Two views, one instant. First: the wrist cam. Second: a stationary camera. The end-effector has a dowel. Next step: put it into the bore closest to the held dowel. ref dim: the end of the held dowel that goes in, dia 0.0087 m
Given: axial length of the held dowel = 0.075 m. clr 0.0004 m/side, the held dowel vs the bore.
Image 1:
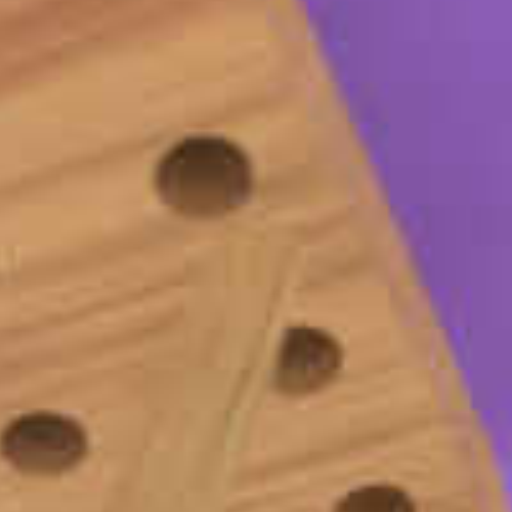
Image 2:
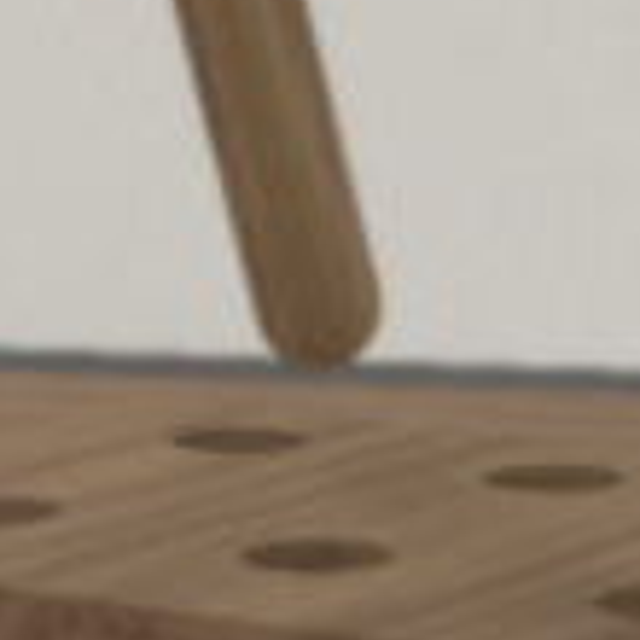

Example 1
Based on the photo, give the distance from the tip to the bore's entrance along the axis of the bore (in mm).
5.2 mm
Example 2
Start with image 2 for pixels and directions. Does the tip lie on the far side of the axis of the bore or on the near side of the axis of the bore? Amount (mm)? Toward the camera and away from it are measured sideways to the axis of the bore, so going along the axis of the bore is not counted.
Far side, 0.1 mm
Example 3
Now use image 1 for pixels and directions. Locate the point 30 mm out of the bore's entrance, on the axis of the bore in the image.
(223,395)
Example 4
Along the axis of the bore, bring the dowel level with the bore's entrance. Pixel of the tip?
(261,206)
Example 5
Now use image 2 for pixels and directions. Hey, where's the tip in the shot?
(333,364)
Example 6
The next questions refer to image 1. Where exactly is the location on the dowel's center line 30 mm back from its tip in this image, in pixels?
(183,461)
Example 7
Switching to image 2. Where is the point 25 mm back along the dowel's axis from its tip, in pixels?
(244,18)
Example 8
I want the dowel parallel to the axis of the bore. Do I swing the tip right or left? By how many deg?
Left, 14 degrees
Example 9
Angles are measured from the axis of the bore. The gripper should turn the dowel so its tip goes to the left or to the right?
So the tip goes to the left.
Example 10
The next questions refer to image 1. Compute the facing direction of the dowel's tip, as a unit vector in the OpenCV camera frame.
[0.28, -0.47, 0.84]
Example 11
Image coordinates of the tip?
(265,239)
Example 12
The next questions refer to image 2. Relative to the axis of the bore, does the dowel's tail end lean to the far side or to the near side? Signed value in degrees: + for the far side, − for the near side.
-9
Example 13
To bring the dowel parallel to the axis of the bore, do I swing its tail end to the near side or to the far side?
Far side
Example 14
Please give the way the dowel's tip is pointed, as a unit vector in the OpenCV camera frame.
[0.22, 0.94, 0.27]
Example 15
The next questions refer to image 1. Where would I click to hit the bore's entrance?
(204,178)
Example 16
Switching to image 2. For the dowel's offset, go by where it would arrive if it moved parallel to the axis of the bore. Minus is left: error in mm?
6.3 mm
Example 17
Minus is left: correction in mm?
-6.3 mm
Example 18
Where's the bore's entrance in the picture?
(239,440)
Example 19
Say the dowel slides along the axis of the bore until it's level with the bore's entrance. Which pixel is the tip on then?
(333,439)
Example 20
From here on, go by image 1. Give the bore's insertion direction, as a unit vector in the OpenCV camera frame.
[0.00, -0.48, 0.87]
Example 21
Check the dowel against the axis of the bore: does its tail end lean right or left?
Left
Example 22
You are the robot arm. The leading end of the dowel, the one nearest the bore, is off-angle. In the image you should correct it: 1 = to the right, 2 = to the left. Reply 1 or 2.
2
